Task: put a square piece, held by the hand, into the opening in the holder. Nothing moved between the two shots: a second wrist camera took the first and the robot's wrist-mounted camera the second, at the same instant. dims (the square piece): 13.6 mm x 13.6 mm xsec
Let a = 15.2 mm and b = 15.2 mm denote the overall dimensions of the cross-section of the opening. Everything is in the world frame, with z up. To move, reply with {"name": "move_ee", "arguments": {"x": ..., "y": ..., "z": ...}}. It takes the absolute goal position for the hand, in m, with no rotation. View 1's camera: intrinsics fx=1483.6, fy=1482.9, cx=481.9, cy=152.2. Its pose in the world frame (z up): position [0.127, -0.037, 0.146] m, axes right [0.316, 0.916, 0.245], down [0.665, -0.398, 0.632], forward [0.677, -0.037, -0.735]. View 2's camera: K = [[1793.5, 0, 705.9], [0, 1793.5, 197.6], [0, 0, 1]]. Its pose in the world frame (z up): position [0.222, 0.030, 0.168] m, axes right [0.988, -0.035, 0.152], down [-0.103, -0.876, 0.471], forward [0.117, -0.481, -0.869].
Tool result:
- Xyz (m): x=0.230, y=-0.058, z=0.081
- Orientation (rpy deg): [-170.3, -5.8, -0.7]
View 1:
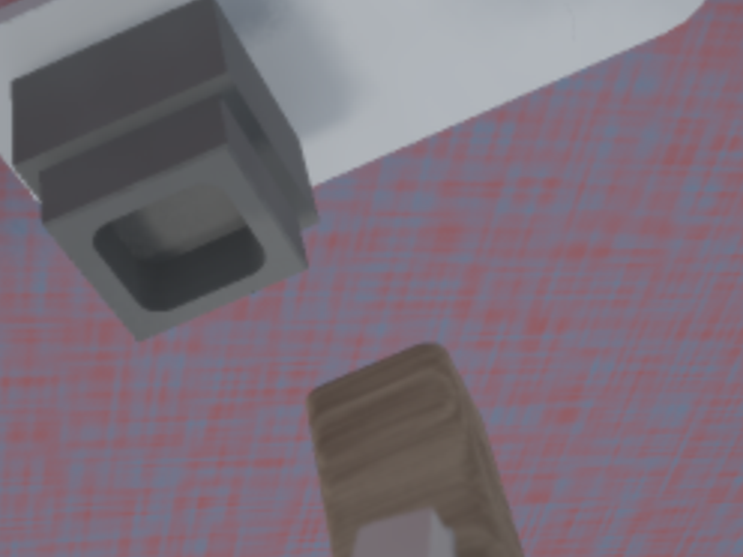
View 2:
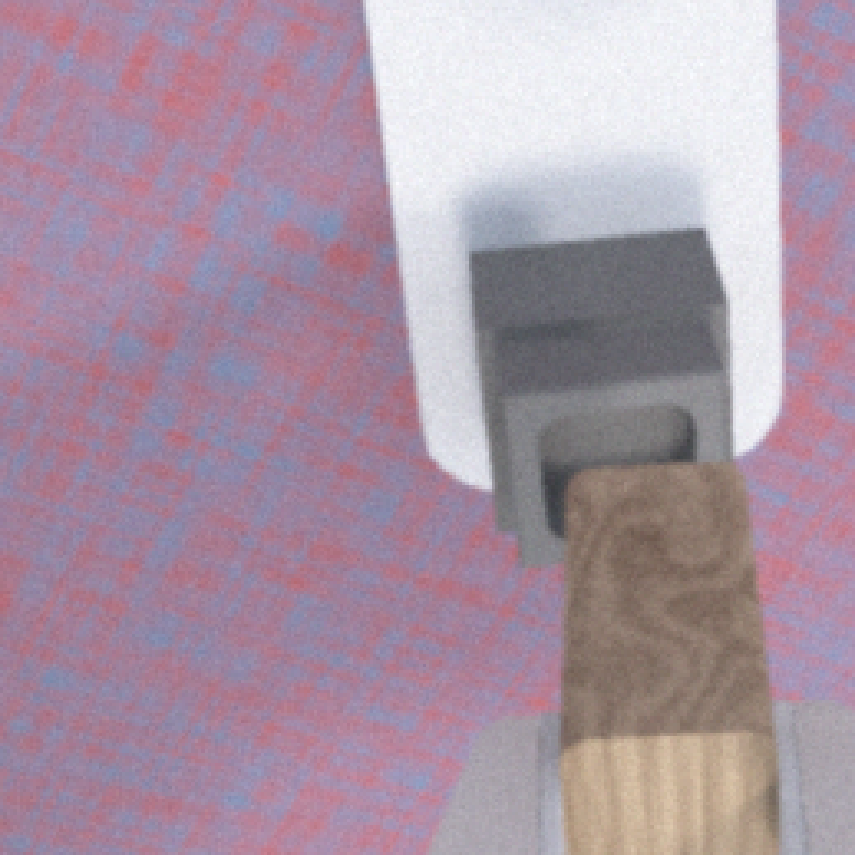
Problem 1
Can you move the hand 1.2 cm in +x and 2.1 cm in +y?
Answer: {"name": "move_ee", "arguments": {"x": 0.242, "y": -0.037, "z": 0.081}}
